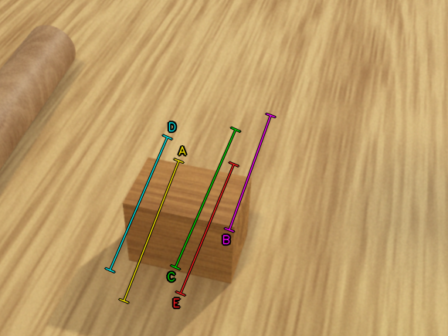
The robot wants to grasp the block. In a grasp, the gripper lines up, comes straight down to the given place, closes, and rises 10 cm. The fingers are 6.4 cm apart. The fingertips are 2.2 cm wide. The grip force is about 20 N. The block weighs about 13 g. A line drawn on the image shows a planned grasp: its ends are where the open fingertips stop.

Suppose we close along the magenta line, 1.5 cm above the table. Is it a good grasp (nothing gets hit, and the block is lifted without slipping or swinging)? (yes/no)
no
